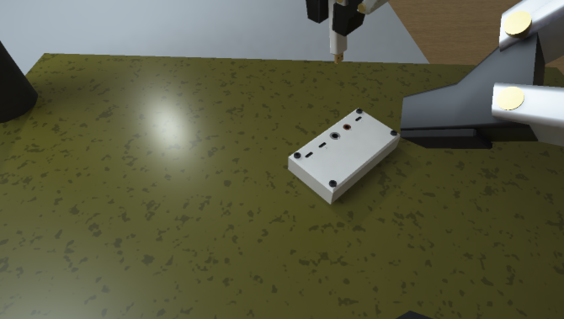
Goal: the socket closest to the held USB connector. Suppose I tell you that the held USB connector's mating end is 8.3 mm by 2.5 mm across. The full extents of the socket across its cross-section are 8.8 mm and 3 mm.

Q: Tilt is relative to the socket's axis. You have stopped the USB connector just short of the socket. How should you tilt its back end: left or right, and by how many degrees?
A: Right, 10°
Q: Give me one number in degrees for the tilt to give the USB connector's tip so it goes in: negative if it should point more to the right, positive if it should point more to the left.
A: +10°
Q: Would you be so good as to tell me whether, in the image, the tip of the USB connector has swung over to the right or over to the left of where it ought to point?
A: It has swung 10° over to the right.
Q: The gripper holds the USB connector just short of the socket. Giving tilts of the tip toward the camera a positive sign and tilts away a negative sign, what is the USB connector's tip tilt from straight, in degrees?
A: +10°
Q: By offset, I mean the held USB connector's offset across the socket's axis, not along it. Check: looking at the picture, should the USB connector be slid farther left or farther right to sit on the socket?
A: Farther left
